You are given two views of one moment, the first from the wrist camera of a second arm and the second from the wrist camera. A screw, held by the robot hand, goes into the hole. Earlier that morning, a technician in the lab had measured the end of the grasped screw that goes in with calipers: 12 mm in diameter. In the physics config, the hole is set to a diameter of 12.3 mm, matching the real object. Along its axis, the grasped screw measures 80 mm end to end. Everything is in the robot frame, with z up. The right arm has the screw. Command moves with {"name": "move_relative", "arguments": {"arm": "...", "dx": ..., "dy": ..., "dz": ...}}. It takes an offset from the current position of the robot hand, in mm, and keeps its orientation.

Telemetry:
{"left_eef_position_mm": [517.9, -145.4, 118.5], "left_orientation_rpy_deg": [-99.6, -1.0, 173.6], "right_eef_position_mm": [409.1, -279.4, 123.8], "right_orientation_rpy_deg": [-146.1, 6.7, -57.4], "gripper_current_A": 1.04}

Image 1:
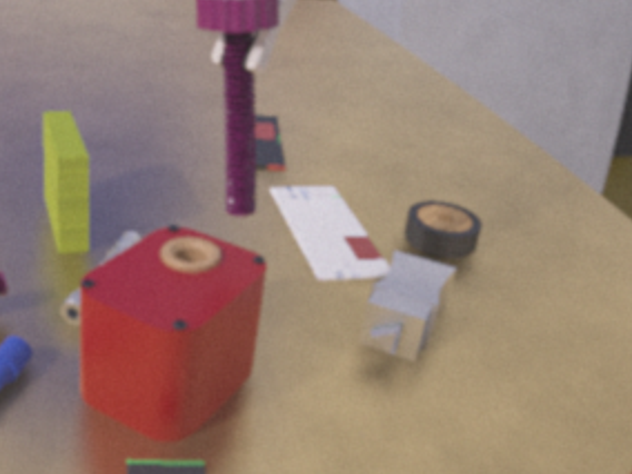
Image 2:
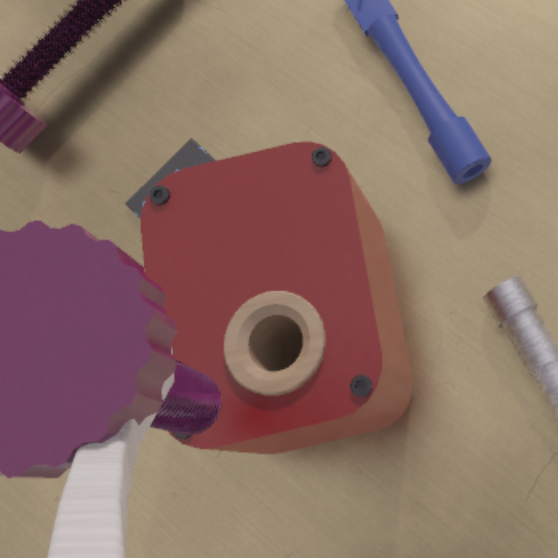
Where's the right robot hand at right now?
[409.1, -279.4, 123.8]
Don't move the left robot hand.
{"name": "move_relative", "arguments": {"arm": "left", "dx": 0.0, "dy": 0.0, "dz": 0.0}}
